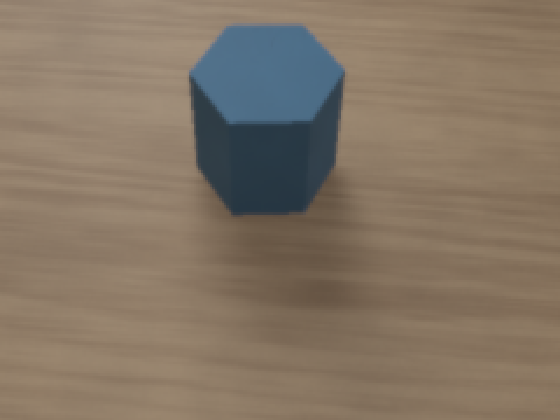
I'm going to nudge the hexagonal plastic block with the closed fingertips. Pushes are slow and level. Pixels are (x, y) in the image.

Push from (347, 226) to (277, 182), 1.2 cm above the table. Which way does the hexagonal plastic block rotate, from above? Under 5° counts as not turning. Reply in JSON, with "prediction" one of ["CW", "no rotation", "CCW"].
{"prediction": "CW"}
